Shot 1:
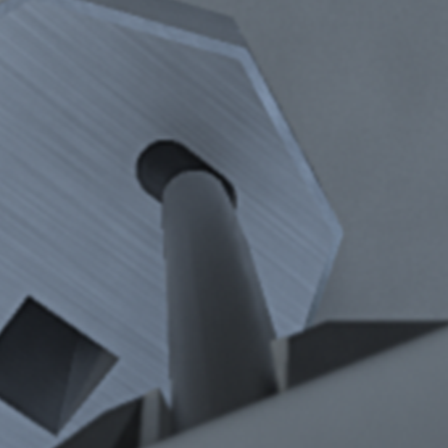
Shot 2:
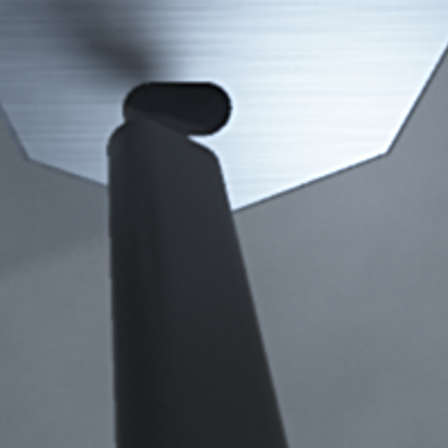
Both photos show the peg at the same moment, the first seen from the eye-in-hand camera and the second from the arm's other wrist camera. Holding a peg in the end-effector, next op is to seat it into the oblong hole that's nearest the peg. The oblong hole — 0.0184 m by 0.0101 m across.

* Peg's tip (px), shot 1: (206, 228)
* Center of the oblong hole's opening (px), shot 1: (186, 185)
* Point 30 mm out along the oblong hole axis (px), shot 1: (188, 238)
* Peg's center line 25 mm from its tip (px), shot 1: (215, 277)
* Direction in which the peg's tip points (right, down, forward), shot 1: [-0.07, -0.37, 0.93]
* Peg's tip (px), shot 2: (164, 160)
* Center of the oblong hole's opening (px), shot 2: (177, 109)
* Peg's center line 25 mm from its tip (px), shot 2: (177, 252)
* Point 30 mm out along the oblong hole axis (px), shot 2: (193, 194)
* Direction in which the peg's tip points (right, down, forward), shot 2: [-0.08, -0.51, 0.85]
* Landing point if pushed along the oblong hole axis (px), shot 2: (157, 111)
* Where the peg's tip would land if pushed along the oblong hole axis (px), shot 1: (203, 197)
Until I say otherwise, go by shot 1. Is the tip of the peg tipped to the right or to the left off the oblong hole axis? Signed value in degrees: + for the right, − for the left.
-1
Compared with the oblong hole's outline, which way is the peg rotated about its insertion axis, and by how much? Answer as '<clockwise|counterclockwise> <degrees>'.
clockwise 28
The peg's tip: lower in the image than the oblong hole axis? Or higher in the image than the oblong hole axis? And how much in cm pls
Lower, 0.19 cm
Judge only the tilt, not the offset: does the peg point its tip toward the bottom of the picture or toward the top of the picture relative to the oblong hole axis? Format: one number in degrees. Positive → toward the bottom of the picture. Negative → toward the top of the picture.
2
